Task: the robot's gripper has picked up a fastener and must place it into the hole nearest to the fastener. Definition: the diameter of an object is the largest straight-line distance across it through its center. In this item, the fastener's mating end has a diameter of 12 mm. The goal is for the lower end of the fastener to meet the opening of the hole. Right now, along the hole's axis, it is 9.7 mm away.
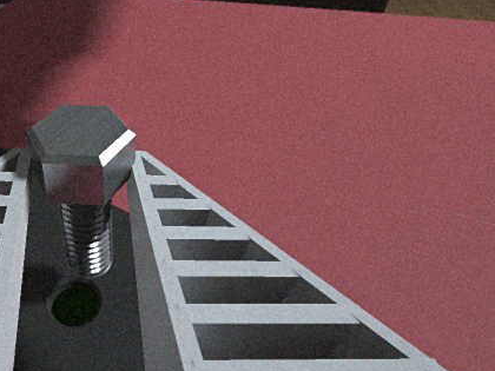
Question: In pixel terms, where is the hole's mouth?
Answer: (74, 300)

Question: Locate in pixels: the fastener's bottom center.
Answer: (89, 259)

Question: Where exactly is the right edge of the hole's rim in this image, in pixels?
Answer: (98, 297)

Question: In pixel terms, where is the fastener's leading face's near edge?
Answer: (92, 279)

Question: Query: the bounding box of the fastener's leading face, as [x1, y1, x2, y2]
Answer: [66, 240, 112, 279]

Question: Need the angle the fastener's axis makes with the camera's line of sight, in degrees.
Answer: 36°

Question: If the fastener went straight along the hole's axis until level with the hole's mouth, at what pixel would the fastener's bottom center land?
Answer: (91, 281)

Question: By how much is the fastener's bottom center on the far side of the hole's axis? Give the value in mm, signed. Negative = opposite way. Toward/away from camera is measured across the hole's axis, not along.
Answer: 5

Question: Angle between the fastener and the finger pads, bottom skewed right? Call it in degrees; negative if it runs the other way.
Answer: 6
